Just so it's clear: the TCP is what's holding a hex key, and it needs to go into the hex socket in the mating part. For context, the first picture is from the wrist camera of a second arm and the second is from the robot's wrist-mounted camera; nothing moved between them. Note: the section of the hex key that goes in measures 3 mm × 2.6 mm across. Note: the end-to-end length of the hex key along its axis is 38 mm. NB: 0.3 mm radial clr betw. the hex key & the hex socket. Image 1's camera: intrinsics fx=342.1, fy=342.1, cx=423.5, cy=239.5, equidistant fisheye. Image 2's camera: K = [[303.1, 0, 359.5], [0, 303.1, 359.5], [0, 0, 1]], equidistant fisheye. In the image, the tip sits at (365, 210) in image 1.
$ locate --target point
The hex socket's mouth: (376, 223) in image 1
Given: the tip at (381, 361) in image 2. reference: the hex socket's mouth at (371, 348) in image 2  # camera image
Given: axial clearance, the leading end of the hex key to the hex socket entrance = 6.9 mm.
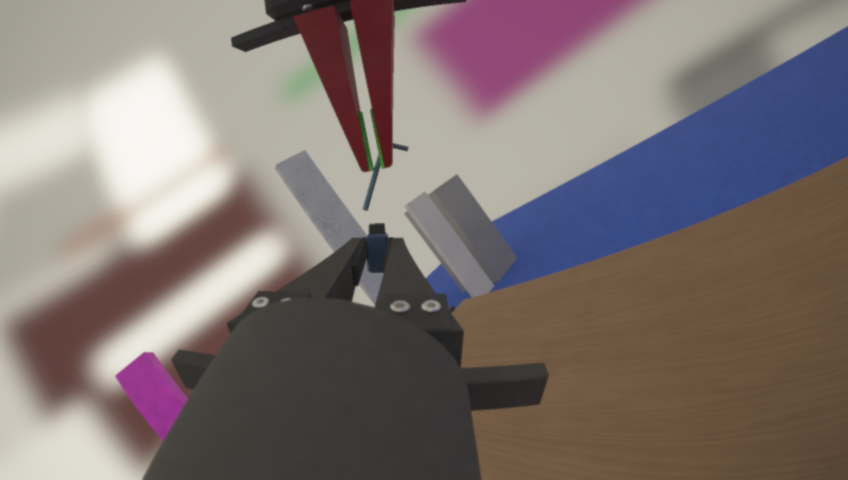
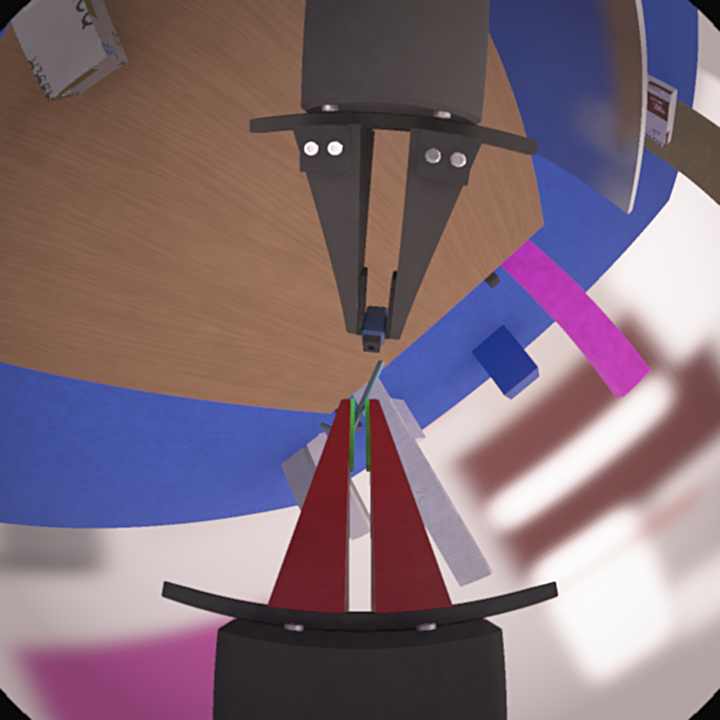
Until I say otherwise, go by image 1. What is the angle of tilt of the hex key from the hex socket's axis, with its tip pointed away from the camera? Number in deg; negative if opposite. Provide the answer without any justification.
-14

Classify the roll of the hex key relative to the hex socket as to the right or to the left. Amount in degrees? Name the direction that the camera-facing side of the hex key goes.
Can't tell exactly from this view: somewhere between 51 degrees left and 4 degrees right. I'd look again from closer, or from another side.

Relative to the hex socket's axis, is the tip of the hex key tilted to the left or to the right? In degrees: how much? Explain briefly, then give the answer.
Tip at (365, 210)
20 mm back along its center line: (375, 172)
If it were straight, that would be at (364, 169)
The difference has a component of 11.6 px to the right
At about 2.0 px/mm, that's 11.6 / 2.0 = 5.8 mm
Its rear end leans asin(5.8 / 20) = 17° that way, so its tip points to the left
Answer: left, 17 degrees

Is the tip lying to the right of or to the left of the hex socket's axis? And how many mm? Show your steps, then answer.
Tip at (365, 210), hex socket at (376, 223)
Gap along the axis ≈ 6.9 mm
Pushed straight in, it lands at (365, 224)
Its miss has a component of 11.4 px to the left
Scale that way ≈ 2.01 px/mm
Offset = 11.4 / 2.01 = 5.7 mm
Answer: left, 5.7 mm
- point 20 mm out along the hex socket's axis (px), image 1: (375, 183)
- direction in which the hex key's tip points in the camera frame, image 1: [-0.23, 0.96, -0.14]
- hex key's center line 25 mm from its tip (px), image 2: (358, 412)
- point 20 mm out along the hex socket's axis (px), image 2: (364, 384)
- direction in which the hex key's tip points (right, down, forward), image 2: [0.40, -0.87, 0.29]
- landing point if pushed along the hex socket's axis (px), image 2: (383, 349)

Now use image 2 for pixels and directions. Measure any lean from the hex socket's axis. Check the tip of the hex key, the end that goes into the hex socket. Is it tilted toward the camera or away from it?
Toward the camera

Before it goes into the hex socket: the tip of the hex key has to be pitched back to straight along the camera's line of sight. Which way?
Away from the lens
